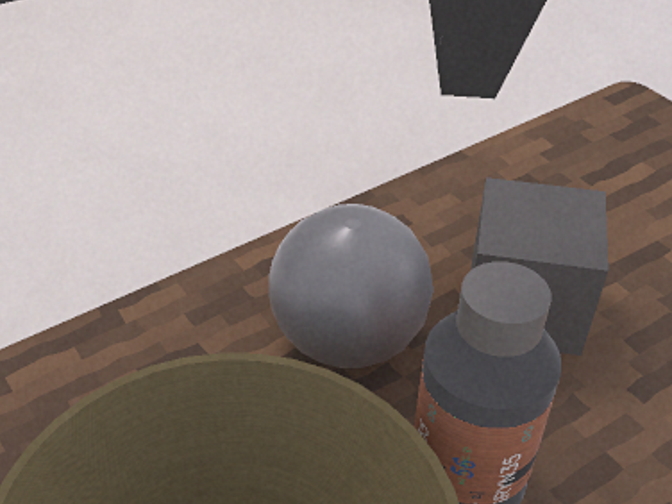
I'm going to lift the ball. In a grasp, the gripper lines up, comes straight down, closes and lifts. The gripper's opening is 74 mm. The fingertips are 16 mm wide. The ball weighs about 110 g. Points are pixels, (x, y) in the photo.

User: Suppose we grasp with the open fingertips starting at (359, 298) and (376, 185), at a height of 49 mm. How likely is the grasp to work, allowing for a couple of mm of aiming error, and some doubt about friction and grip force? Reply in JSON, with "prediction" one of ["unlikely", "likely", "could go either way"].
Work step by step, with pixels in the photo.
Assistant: Way in: a finger hits the ball at (347, 272).
Answer: {"prediction": "unlikely"}
